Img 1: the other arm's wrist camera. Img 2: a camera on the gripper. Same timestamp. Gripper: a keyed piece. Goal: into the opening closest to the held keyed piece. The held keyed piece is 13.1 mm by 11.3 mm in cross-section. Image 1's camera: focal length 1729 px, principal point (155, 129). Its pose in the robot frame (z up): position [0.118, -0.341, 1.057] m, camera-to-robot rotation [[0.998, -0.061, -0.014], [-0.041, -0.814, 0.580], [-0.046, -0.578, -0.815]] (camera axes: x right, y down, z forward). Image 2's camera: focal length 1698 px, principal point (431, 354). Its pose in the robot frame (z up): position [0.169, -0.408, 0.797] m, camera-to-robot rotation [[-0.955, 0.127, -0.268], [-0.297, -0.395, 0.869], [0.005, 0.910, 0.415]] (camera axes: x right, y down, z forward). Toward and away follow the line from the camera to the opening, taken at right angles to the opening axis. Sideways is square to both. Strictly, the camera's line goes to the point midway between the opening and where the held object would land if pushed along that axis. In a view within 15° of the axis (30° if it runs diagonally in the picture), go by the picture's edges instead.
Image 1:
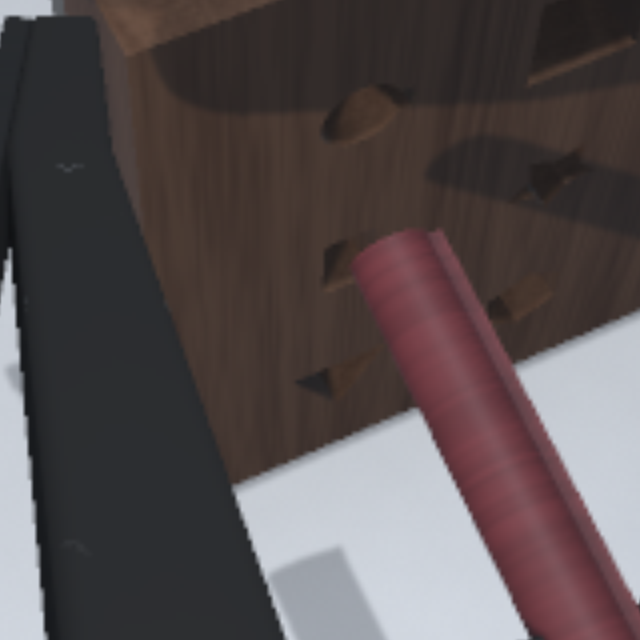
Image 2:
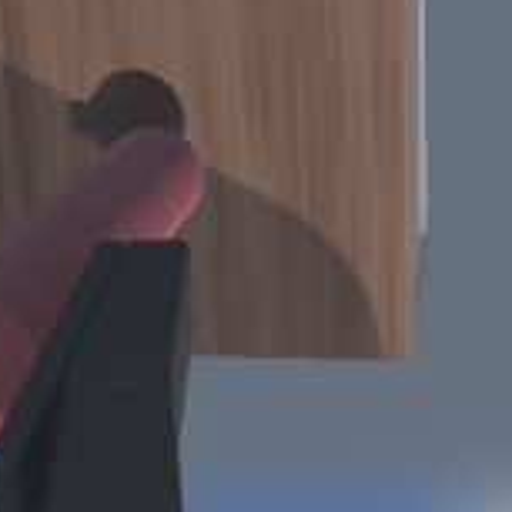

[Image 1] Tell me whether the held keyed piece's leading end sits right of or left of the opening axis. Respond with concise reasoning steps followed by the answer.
Tip at (389, 252), opening at (361, 115)
Gap along the axis ≈ 21.5 mm
Pushed straight in, it lands at (315, 132)
Its miss has a component of 47.5 px left
Scale that way ≈ 7.17 px/mm
Offset = 47.5 / 7.17 = 6.6 mm
Final answer: left
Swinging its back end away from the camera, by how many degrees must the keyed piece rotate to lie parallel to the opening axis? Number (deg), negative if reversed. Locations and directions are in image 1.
-6
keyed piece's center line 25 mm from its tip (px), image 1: (473, 420)
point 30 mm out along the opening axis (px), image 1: (468, 283)
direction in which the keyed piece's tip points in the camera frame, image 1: [-0.37, -0.82, 0.44]
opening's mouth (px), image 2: (135, 118)
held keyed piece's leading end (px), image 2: (154, 176)
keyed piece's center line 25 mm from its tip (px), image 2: (107, 225)
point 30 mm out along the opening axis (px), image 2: (72, 197)
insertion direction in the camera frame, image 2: [0.07, -0.41, 0.91]
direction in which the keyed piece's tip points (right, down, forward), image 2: [0.03, -0.29, 0.96]
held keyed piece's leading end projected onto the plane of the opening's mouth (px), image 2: (191, 121)
